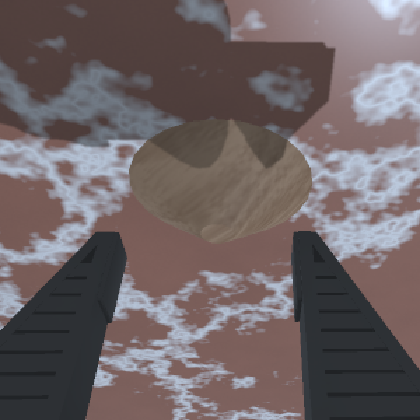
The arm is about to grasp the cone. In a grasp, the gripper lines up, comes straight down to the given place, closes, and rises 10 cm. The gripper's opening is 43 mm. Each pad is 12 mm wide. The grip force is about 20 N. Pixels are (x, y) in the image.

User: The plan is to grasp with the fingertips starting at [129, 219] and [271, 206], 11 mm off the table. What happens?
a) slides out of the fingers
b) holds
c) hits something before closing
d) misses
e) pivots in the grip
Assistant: a
